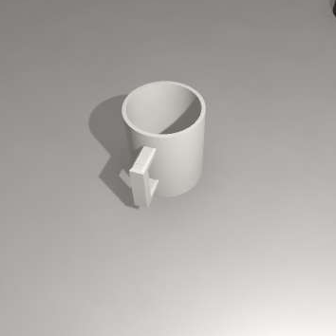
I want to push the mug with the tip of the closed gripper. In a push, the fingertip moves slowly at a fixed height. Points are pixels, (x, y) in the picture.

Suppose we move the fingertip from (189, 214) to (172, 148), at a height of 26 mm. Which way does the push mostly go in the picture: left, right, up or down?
up

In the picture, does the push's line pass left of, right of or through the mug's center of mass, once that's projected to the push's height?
Right of it

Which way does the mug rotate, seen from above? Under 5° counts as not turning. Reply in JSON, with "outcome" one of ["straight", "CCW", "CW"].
{"outcome": "CCW"}
